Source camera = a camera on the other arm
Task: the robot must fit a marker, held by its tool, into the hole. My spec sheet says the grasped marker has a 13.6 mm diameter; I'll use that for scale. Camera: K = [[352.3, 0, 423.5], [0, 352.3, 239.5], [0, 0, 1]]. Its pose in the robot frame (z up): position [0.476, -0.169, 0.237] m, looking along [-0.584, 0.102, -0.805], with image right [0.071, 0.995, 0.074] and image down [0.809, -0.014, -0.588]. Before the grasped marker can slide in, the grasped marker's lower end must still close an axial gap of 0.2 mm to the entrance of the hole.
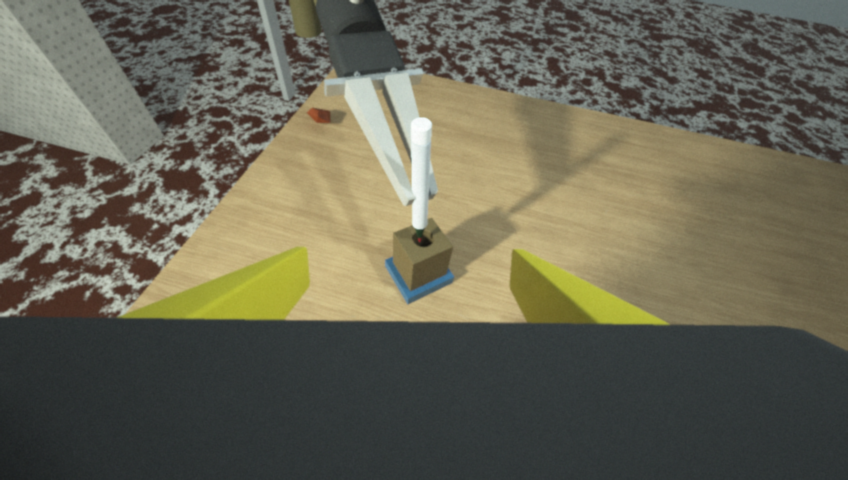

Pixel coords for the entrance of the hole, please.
(423, 238)
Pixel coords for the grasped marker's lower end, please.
(419, 241)
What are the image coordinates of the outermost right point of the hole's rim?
(433, 239)
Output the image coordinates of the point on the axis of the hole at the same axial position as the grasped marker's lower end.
(423, 238)
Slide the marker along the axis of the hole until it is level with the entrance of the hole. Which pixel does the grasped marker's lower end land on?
(419, 241)
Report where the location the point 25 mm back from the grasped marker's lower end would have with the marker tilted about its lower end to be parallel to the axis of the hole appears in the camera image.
(421, 225)
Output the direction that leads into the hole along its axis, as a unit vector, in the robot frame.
[0.00, 0.00, -1.00]
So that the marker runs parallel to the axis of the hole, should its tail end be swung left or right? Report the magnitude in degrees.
3° right
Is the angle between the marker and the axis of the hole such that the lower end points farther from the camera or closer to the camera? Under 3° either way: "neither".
neither
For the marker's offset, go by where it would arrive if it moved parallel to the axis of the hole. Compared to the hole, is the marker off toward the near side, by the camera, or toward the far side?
Toward the near side, 5 mm.
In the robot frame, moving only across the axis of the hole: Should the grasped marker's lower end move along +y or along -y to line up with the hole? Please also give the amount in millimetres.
4 mm +y
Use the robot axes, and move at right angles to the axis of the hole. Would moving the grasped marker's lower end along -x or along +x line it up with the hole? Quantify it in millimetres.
4 mm -x
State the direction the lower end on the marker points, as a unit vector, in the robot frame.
[-0.01, 0.06, -1.00]
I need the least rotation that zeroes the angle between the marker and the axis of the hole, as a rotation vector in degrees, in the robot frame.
[-3, -1, 0]
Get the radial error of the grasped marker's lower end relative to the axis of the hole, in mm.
6
